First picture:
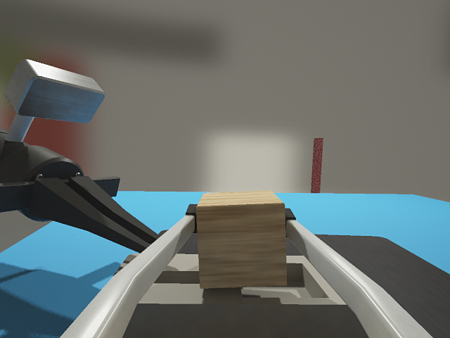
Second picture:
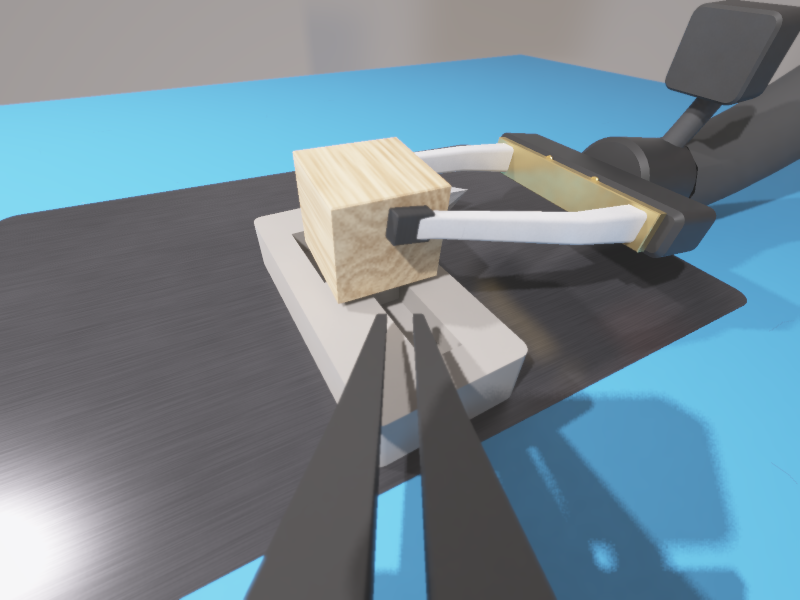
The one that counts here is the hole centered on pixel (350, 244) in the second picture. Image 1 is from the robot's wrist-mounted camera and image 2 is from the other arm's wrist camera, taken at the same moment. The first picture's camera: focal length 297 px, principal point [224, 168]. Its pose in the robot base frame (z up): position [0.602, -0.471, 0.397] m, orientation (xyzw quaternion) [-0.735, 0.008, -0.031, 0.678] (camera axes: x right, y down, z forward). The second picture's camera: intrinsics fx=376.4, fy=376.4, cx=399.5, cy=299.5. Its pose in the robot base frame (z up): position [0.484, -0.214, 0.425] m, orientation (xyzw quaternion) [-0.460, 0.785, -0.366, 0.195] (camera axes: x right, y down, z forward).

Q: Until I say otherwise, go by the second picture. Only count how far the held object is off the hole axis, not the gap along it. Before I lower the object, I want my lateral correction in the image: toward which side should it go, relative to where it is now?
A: The left.
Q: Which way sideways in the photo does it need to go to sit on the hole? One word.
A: left
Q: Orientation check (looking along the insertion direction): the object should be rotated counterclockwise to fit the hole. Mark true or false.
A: True
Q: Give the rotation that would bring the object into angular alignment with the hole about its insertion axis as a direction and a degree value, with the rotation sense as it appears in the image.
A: anticlockwise 4 deg
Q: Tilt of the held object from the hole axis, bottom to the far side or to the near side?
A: Far side
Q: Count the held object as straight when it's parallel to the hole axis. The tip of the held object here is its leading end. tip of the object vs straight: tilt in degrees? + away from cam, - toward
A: +4°
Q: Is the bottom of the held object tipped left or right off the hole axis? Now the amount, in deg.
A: Left, 1°
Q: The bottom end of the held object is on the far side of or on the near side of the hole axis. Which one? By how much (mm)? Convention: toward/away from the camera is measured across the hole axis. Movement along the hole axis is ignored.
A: Near side, 21.6 mm
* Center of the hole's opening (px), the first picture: [276, 277]
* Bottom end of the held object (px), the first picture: [241, 269]
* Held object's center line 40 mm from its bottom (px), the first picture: [239, 209]
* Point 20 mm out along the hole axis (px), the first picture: [277, 248]
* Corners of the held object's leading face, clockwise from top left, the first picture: [206, 257], [272, 254], [285, 285], [201, 288]
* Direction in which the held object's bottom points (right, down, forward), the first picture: [0.04, 1.00, 0.07]
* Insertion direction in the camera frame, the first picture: [-0.03, 1.00, 0.08]
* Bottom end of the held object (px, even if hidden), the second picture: [368, 258]
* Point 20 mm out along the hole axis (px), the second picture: [348, 211]
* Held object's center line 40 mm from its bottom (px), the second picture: [368, 185]
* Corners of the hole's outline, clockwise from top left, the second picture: [291, 234], [370, 214], [413, 255], [324, 282]
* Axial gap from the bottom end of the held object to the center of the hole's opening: 5.2 mm
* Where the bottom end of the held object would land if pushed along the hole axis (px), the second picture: [368, 266]
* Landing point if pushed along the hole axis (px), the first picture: [241, 277]
